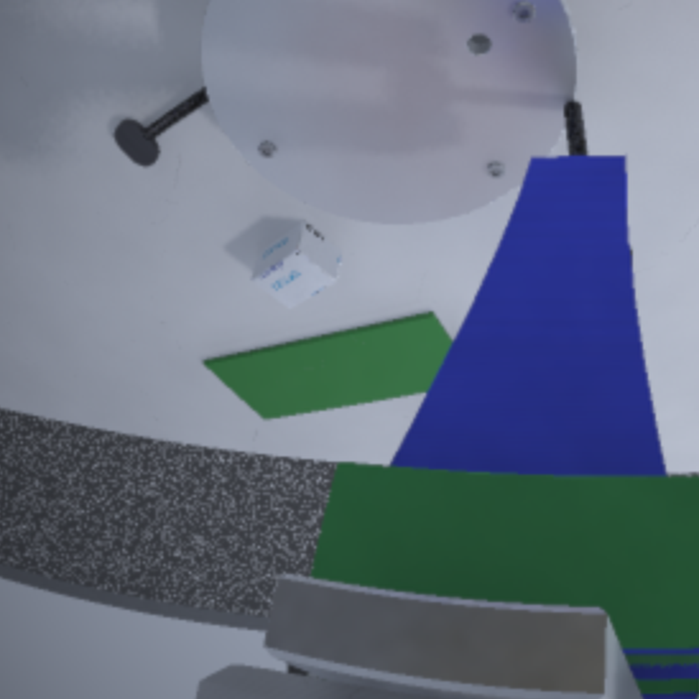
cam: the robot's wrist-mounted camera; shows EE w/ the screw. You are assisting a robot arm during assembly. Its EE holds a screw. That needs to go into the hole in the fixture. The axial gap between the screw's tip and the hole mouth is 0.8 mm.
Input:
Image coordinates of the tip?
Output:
(572, 106)
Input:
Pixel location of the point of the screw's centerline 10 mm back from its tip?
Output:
(576, 138)
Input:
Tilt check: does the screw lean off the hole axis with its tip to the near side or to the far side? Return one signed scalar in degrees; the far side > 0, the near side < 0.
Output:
-7
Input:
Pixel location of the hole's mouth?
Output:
(478, 45)
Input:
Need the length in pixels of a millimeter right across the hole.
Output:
4.9
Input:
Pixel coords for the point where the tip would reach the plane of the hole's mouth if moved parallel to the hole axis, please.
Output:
(572, 104)
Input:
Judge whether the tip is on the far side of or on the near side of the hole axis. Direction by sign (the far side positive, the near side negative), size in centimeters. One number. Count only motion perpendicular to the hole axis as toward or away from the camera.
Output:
1.5
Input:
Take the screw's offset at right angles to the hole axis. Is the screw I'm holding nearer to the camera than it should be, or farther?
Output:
It's farther than it should be.
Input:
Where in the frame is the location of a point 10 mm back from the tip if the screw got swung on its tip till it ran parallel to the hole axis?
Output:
(575, 134)
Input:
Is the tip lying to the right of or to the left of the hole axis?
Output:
Right
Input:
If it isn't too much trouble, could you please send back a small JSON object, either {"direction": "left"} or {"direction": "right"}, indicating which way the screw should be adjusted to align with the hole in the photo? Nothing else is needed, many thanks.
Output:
{"direction": "left"}
